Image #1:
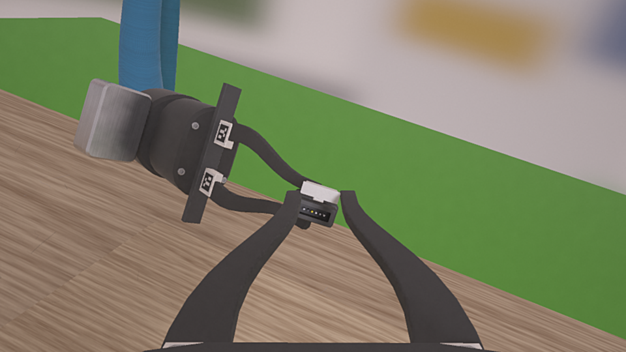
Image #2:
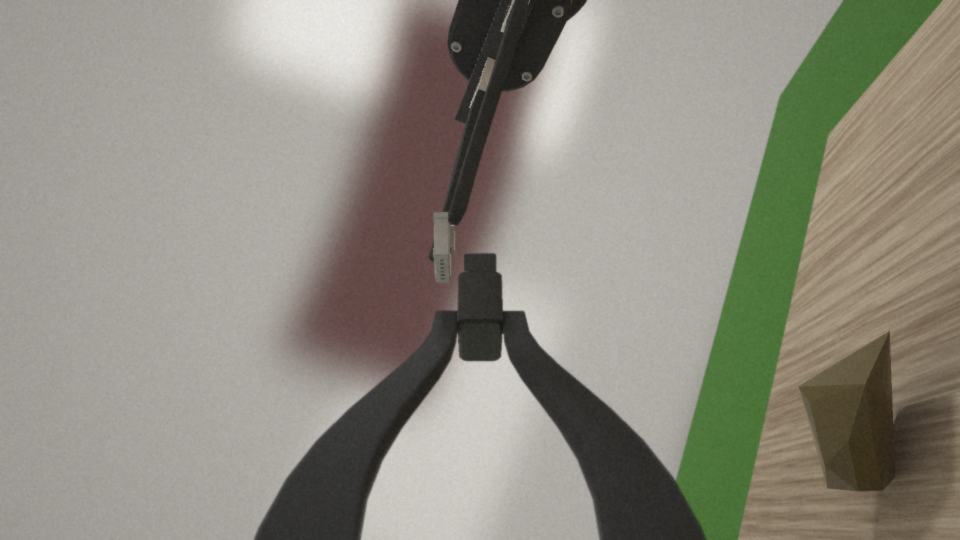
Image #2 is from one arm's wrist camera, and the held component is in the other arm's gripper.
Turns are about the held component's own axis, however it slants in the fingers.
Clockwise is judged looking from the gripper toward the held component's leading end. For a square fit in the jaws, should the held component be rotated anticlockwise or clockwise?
anticlockwise
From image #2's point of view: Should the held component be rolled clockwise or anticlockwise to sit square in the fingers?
clockwise
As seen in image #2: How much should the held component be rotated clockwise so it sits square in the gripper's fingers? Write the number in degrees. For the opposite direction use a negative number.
+18
